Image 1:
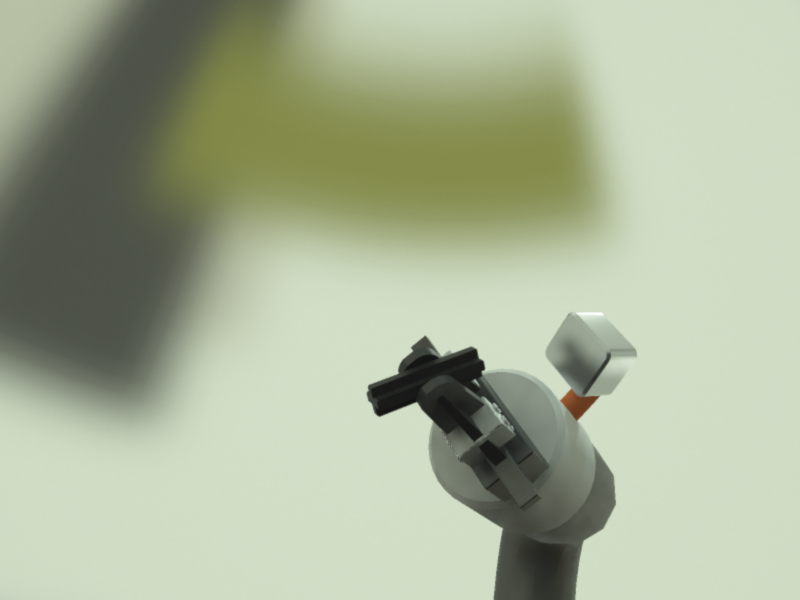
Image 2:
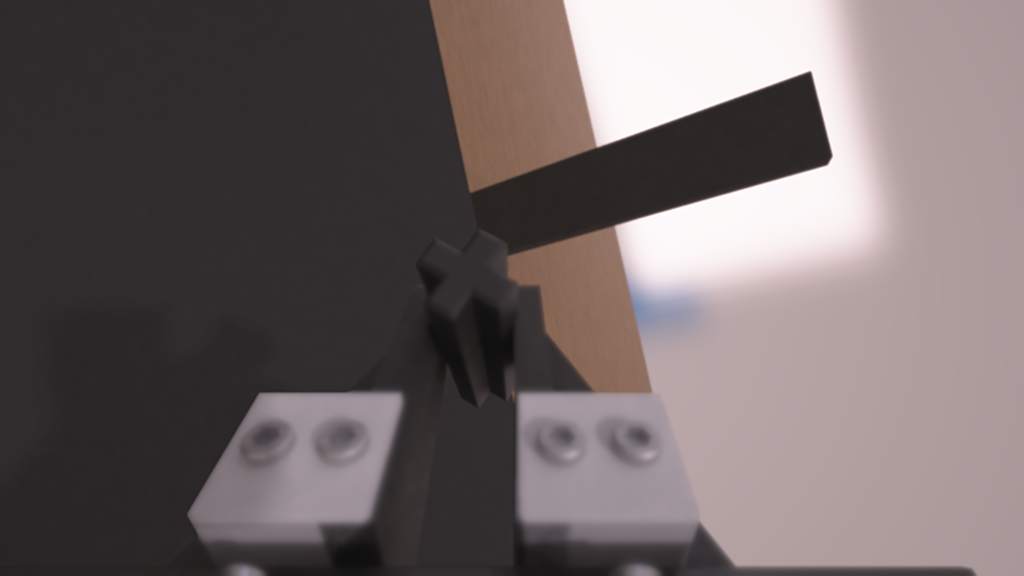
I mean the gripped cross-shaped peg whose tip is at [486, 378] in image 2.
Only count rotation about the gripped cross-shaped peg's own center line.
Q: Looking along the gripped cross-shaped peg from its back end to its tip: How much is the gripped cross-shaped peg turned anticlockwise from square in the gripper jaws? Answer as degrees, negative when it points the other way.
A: -31
